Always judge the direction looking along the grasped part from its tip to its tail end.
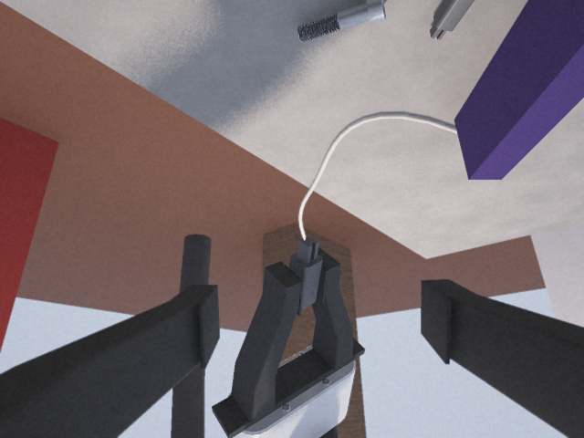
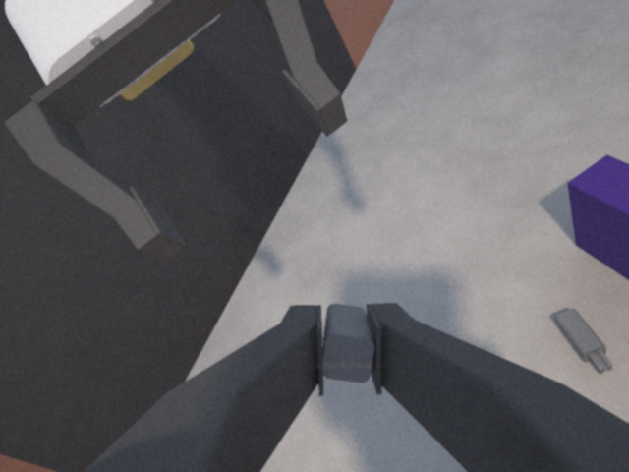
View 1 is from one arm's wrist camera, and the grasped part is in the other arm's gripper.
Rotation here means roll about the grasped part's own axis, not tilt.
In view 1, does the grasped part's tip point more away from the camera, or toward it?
Toward
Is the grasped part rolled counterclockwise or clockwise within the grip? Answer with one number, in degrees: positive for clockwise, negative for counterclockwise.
-8
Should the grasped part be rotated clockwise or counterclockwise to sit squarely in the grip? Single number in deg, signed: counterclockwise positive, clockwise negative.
-8
